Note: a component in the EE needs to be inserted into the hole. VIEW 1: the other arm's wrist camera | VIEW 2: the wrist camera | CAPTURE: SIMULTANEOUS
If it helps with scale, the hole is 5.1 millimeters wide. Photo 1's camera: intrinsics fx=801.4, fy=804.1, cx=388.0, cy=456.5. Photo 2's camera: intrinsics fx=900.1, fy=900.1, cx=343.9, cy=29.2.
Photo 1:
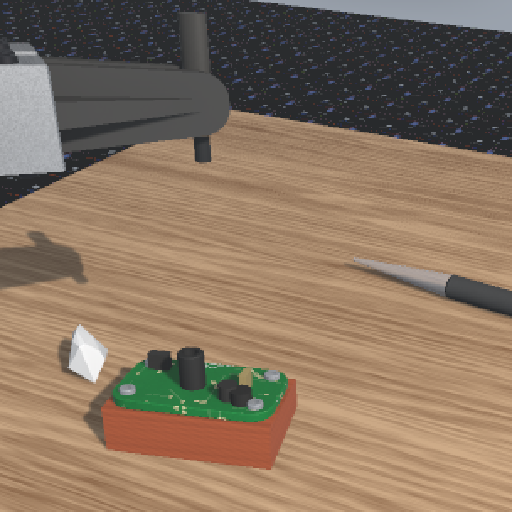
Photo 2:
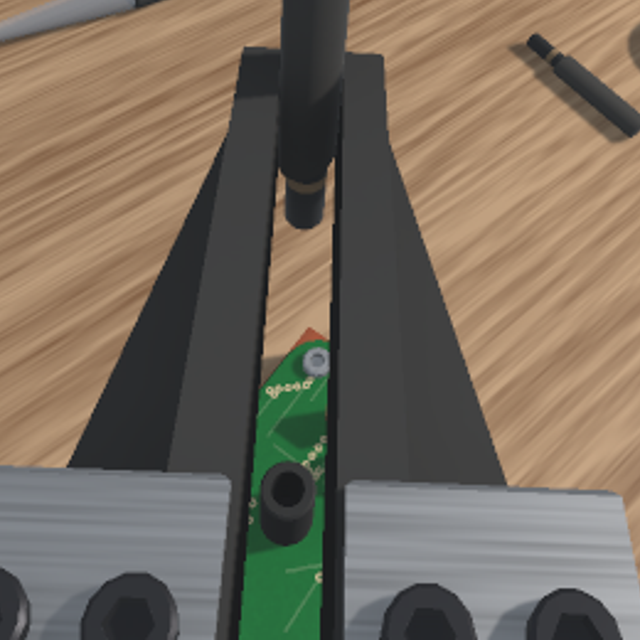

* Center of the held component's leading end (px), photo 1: (203, 161)
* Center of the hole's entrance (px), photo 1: (190, 352)
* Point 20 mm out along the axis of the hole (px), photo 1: (184, 292)
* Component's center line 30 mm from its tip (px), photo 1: (194, 42)
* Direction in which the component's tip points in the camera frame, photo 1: [-0.04, 0.84, 0.54]
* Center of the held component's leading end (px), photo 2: (304, 214)
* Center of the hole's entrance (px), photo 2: (287, 489)
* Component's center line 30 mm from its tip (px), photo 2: (315, 19)
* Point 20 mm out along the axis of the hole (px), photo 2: (291, 433)
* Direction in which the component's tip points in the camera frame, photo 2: [-0.06, 0.73, 0.68]
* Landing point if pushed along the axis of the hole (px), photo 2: (291, 429)
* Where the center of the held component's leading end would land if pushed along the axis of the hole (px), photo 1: (217, 347)
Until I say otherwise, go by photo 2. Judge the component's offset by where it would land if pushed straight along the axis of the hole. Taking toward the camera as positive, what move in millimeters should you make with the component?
8.8 mm
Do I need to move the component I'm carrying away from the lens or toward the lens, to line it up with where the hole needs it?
I need to move it toward the lens.
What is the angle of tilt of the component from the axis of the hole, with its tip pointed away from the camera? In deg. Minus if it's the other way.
0
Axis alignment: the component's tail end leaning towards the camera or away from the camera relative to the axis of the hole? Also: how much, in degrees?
0°
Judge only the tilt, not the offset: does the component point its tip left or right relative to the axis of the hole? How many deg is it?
0°
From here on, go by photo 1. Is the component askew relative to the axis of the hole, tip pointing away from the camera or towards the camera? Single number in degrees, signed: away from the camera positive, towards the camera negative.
0
